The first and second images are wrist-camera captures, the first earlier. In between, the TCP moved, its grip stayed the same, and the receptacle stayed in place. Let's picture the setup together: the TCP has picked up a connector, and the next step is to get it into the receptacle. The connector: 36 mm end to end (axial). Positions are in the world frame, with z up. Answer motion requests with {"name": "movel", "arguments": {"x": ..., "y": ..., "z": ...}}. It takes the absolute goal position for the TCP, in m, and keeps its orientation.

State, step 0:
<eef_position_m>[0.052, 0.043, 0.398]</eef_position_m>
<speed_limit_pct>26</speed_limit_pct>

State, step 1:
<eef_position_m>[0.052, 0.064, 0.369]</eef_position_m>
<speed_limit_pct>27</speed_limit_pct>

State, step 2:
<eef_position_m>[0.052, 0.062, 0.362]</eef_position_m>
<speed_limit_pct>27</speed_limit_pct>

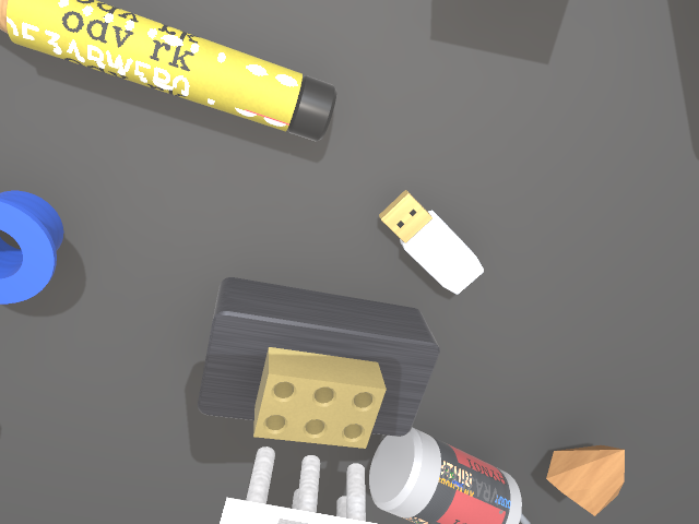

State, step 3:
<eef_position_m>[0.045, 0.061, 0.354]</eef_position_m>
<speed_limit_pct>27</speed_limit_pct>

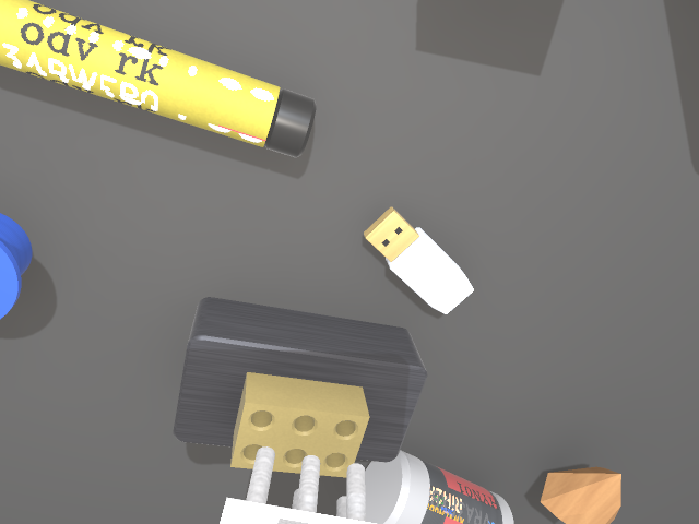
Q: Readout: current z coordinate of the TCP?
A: 0.354 m
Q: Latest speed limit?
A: 27%
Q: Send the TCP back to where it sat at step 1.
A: {"name": "movel", "arguments": {"x": 0.052, "y": 0.064, "z": 0.369}}
